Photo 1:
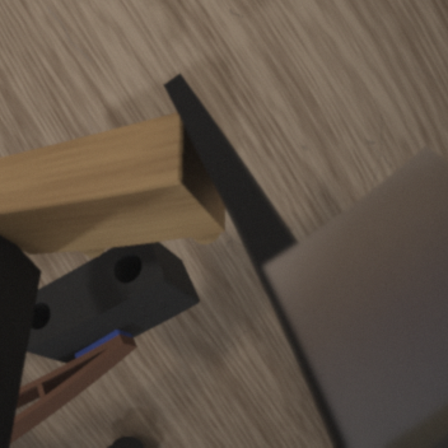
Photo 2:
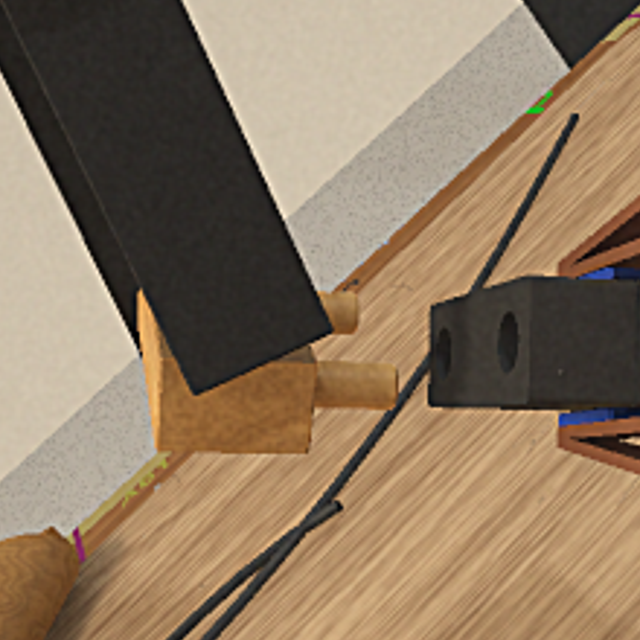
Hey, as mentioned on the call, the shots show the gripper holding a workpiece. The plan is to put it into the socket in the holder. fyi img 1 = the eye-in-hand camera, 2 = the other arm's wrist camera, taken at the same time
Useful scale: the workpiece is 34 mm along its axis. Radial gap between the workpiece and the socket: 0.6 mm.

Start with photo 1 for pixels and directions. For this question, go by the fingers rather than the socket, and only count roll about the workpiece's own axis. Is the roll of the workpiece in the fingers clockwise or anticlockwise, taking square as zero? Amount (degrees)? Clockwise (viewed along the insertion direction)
clockwise, 26°

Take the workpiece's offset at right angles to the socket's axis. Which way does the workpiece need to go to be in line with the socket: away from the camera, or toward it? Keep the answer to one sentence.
It needs to go away from the camera.

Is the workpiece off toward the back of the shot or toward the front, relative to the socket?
Toward the front

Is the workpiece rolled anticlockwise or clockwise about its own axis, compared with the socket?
clockwise

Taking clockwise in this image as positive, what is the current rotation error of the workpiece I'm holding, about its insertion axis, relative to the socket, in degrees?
+26°

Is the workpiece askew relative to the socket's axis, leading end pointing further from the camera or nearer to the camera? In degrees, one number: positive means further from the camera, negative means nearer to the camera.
0

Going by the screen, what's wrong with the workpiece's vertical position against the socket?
It's high

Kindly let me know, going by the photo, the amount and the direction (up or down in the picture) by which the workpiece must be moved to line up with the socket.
Down, 20 mm
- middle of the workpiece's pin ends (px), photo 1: (149, 239)
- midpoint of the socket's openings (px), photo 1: (81, 293)
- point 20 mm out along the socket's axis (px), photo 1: (32, 268)
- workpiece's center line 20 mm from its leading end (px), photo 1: (103, 203)
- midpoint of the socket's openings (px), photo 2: (473, 348)
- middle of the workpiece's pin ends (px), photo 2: (373, 348)
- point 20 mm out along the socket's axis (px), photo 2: (329, 342)
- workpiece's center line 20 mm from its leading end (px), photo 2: (242, 343)
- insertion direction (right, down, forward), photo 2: [0.95, 0.00, 0.31]
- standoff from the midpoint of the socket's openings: 8 mm
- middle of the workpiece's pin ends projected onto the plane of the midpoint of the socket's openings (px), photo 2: (424, 350)
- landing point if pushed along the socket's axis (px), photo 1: (164, 251)

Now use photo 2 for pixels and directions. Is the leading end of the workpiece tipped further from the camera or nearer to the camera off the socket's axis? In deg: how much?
0°
